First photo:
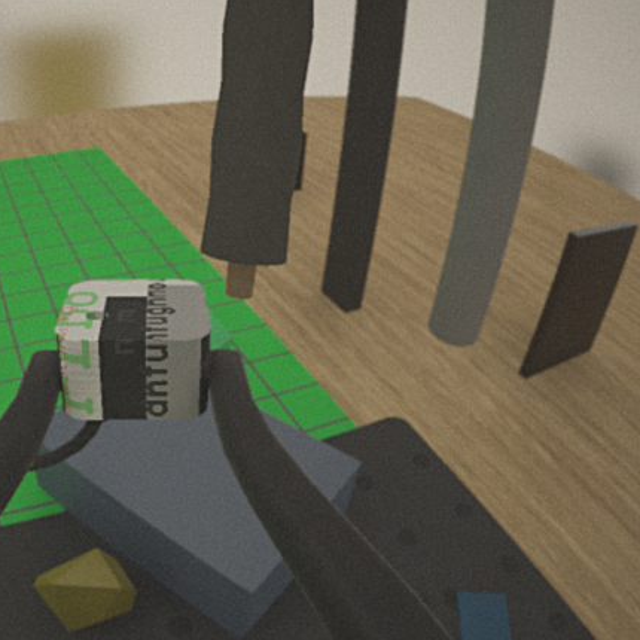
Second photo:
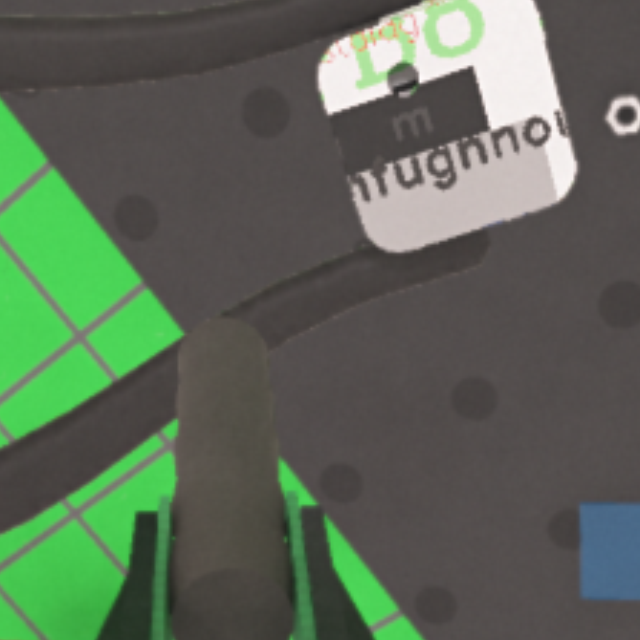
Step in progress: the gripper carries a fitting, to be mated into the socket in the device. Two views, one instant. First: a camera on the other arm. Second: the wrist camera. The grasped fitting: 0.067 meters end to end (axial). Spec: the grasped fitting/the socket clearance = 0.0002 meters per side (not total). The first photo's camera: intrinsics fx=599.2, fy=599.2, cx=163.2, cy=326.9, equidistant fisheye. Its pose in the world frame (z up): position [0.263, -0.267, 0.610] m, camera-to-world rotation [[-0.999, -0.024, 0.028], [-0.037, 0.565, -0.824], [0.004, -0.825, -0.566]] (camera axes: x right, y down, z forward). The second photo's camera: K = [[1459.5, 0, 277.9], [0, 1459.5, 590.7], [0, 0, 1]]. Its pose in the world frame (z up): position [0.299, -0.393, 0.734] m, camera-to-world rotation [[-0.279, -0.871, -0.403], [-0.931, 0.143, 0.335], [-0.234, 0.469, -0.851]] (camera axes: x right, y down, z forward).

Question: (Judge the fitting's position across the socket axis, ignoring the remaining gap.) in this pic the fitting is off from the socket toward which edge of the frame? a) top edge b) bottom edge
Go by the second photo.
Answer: b
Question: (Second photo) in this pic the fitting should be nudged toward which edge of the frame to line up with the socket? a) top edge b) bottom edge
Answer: a
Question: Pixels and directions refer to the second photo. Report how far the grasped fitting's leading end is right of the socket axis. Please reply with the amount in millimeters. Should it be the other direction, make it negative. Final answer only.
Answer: -20.4
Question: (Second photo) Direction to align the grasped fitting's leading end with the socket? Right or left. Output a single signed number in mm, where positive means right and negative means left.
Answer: 20.4
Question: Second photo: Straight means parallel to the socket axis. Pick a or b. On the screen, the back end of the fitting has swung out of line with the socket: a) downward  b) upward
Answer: a
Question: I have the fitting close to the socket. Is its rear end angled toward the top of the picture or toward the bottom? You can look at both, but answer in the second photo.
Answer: Bottom
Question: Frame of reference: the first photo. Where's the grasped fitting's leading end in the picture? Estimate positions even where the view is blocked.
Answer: x=238, y=295
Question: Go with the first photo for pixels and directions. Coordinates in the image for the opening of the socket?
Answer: x=96, y=314
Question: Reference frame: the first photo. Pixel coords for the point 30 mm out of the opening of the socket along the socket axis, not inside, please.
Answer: x=90, y=147
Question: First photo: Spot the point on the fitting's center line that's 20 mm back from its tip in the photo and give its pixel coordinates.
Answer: x=257, y=135
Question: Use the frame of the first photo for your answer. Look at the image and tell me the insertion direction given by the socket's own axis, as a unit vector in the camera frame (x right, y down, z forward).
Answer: [0.00, 0.90, 0.44]
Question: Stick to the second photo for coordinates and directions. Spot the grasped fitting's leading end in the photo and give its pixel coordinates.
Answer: x=222, y=347
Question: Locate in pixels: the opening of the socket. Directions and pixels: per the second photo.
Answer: x=402, y=79
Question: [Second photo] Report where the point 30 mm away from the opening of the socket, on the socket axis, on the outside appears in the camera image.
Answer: x=397, y=114
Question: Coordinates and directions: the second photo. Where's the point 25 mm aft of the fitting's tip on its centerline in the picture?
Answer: x=225, y=425
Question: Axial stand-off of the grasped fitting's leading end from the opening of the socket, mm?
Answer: 15.8 mm
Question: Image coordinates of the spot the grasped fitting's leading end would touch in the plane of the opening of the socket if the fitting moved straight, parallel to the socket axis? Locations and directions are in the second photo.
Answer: x=238, y=312
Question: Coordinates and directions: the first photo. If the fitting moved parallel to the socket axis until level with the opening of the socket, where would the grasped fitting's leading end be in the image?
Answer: x=231, y=401
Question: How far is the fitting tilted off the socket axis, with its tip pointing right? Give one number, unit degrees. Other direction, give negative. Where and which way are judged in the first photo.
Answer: -5
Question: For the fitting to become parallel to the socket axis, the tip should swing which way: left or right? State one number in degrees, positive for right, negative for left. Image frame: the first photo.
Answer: 5
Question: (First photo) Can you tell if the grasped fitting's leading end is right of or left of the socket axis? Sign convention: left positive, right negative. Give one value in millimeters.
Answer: -20.9
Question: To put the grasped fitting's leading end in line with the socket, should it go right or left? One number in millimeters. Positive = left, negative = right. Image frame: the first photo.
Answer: 20.9
